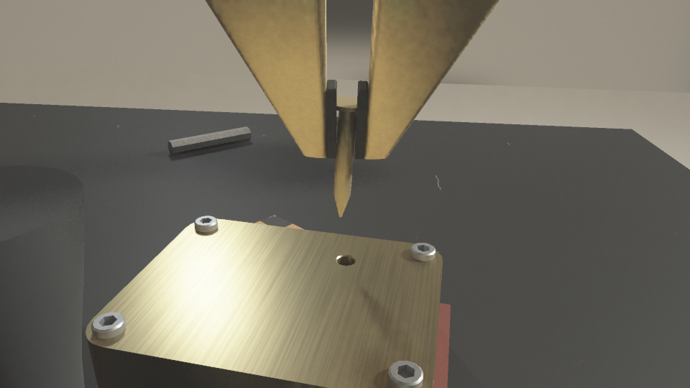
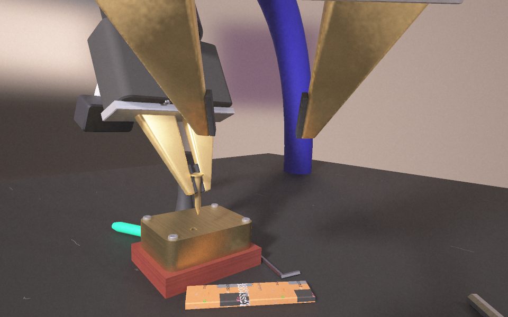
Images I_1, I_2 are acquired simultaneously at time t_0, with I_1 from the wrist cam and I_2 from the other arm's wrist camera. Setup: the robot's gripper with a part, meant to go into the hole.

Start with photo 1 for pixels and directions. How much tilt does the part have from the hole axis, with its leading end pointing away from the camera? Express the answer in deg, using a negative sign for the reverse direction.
1
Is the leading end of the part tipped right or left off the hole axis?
left
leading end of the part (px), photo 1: [340, 216]
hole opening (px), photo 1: [345, 260]
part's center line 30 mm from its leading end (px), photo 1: [348, 105]
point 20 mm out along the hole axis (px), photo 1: [348, 192]
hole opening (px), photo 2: [193, 228]
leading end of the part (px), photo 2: [198, 214]
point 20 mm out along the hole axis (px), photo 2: [193, 203]
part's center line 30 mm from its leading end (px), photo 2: [197, 174]
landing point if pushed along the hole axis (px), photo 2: [197, 229]
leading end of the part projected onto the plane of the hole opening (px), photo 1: [339, 254]
